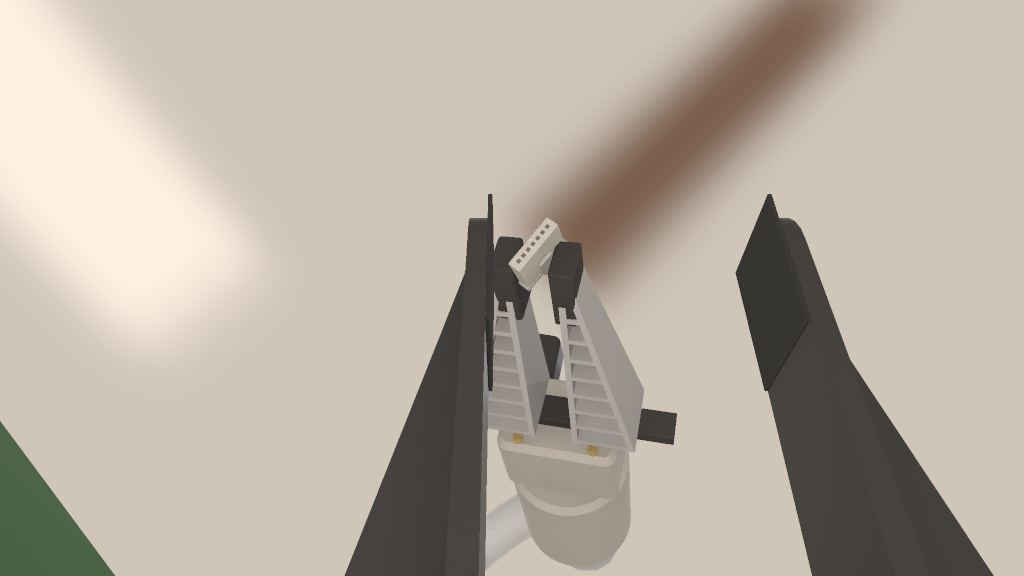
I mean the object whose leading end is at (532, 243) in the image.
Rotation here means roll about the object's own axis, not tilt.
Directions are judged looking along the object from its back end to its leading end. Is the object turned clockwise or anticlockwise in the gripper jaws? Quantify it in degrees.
anticlockwise, 30°
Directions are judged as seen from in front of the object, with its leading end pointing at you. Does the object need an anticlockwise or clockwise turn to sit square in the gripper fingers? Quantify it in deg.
anticlockwise, 30°
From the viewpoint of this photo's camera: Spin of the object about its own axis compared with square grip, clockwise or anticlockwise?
clockwise
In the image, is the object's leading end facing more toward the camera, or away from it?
toward
